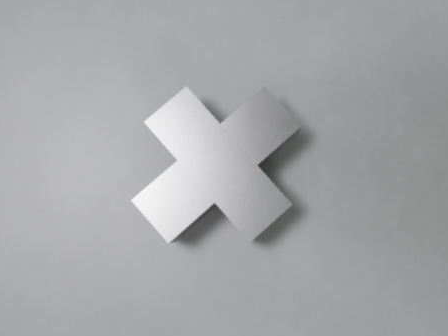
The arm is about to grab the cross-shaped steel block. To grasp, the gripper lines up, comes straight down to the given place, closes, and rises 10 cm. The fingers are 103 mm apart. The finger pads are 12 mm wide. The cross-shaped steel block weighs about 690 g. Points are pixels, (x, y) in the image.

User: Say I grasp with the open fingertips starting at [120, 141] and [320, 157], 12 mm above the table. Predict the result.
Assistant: It's held firmly, and lifts cleanly.
